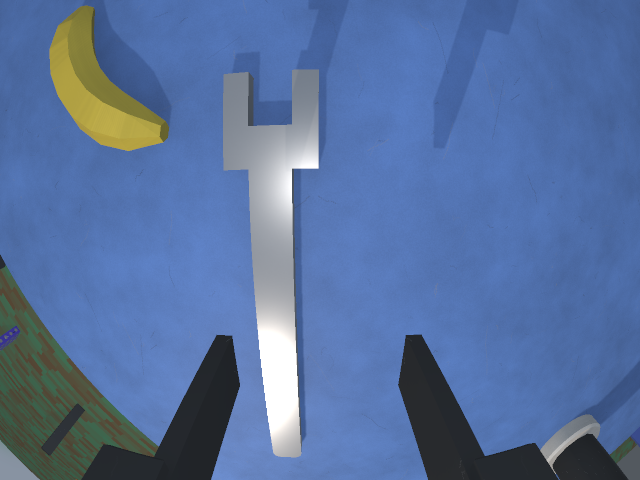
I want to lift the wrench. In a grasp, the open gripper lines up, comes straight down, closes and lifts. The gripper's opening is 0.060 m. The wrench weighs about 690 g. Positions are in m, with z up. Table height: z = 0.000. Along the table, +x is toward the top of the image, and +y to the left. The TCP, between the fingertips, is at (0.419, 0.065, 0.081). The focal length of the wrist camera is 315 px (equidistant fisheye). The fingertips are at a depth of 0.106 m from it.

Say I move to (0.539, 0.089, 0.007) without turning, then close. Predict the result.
It swings in the fingers, since they grip too far from its center of mass.

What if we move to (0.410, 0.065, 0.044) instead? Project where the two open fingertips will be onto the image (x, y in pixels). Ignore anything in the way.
(255, 331) and (382, 331)

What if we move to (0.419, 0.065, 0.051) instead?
(250, 322) and (385, 321)
